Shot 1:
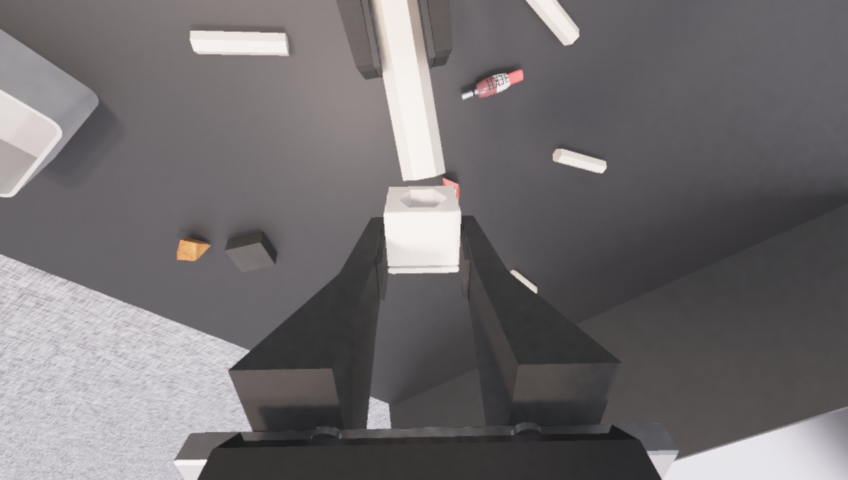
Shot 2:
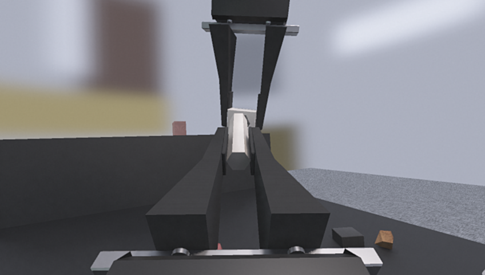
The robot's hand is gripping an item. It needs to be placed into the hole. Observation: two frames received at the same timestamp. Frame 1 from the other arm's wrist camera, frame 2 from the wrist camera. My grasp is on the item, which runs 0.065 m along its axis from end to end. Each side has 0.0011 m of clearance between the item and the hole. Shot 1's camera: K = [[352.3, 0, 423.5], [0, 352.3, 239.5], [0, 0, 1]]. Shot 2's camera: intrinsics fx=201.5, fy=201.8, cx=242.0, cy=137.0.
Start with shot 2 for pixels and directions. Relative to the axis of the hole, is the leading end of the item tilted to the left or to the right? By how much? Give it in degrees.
8.0 degrees left
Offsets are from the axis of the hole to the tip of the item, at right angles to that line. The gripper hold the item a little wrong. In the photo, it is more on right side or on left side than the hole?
Left side
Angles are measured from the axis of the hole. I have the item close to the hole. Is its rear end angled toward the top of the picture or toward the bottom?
Bottom
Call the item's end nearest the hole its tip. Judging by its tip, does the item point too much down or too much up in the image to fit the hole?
up
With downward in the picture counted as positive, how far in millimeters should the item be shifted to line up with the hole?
+4 mm
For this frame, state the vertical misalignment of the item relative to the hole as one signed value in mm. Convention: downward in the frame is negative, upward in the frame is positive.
+4 mm
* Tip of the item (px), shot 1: (424, 176)
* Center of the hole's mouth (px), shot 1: (422, 198)
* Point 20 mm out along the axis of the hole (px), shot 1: (421, 146)
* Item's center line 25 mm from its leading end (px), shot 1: (411, 102)
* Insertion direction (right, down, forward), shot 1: [0.01, 0.86, 0.51]
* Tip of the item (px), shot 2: (238, 120)
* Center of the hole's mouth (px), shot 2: (240, 123)
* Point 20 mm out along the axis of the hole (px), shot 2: (237, 126)
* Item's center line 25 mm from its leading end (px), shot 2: (238, 132)
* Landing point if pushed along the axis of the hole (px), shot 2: (240, 118)
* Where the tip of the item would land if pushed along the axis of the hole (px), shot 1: (424, 202)
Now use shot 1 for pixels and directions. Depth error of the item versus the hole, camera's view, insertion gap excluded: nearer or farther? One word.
nearer
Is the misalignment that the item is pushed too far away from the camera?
No
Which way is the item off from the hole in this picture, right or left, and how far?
Right, 1 mm
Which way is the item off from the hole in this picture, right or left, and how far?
Right, 1 mm
